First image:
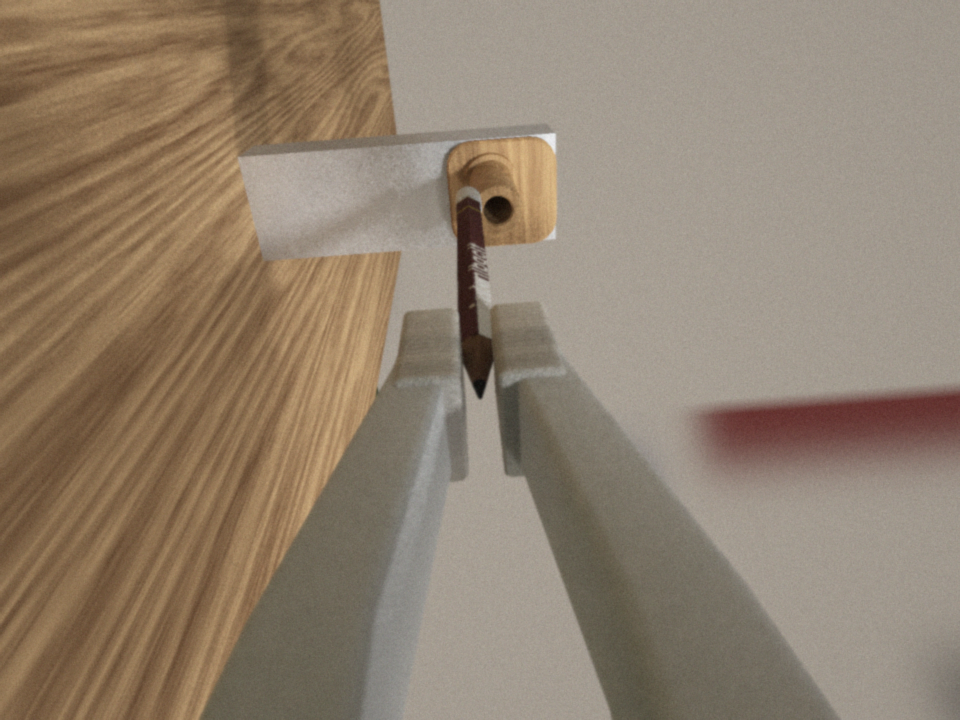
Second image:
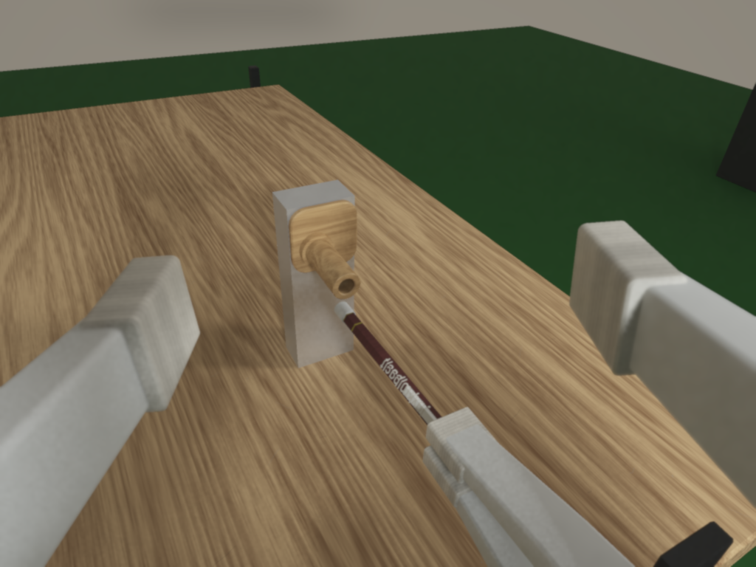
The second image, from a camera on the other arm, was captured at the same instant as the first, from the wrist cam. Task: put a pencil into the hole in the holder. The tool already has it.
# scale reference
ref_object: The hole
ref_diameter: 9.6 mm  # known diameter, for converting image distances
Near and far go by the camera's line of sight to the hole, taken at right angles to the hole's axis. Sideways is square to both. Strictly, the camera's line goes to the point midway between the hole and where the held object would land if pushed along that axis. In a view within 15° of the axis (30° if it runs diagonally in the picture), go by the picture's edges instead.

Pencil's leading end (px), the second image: [340, 306]
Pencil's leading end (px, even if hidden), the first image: [468, 198]
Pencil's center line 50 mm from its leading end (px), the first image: [471, 258]
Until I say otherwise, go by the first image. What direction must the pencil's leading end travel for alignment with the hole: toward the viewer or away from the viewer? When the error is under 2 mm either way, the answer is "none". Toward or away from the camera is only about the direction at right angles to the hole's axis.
Away
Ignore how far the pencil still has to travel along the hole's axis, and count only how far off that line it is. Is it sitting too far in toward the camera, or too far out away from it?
Too far in toward the camera
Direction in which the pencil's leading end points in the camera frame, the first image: [-0.04, -0.53, 0.85]
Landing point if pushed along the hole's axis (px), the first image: [467, 195]
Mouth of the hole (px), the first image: [497, 210]
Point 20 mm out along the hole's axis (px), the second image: [363, 307]
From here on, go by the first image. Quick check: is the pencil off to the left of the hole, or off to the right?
It's off to the left.
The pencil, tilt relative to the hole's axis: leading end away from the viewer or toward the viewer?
Toward
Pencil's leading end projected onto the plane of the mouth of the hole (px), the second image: [337, 303]
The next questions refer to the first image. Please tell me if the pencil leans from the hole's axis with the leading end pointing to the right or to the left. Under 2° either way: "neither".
neither
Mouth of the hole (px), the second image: [347, 286]
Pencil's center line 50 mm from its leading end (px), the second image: [387, 364]
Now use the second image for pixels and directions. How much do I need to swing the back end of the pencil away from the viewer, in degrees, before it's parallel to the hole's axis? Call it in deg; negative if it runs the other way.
-1.6
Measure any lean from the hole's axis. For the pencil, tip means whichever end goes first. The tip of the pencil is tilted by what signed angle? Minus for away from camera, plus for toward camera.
+1.6°
